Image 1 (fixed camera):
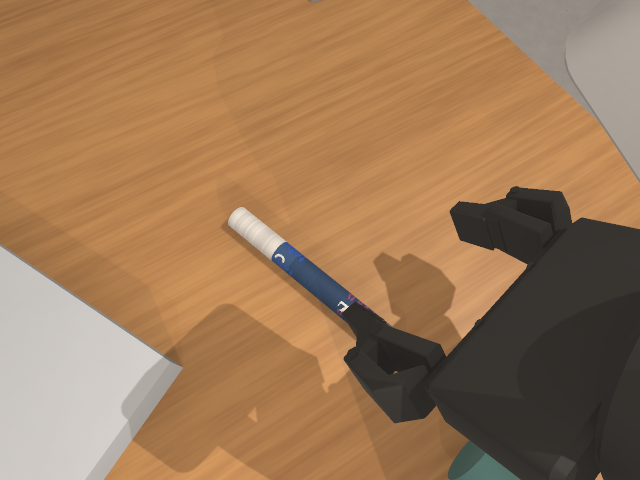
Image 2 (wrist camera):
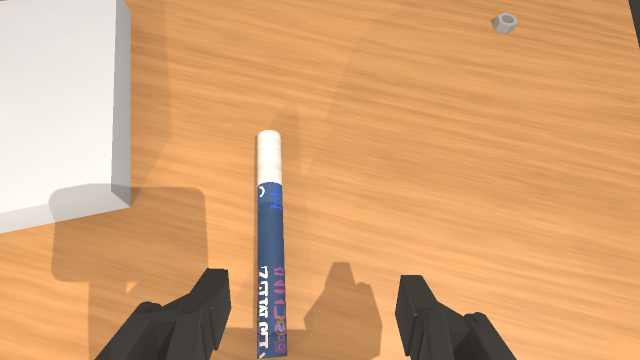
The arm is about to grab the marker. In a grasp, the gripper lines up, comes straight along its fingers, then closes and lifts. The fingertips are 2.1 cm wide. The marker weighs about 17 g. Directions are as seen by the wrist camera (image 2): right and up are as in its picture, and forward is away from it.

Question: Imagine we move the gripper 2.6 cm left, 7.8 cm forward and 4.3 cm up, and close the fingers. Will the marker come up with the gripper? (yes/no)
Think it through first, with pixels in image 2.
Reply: Open fingertips: [221, 185] and [330, 188]
Their height above the table: 1.1 cm
Way in: clear.
The fingers overlap it by 2.0 cm from their tips.
Width at the pads: 1.6 cm
Once gripped, the pads press on it head-on.
Weight: about 17 g
Center of mass: [270, 230]
The pads can hold that.
Answer: yes

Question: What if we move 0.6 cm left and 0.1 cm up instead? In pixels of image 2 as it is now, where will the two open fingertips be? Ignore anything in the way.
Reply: [216, 286] and [384, 292]

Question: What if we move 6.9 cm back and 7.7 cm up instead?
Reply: [148, 39] and [467, 51]
